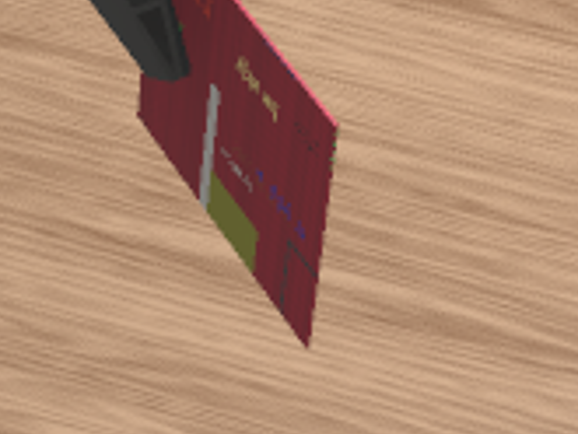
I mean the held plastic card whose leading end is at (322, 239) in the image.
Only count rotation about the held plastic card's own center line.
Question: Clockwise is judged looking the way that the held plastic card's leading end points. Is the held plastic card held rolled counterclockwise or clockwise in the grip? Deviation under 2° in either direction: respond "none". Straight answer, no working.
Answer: counterclockwise

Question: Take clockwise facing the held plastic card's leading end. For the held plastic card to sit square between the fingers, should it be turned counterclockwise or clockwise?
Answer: counterclockwise

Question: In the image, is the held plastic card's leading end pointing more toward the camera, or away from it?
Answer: toward
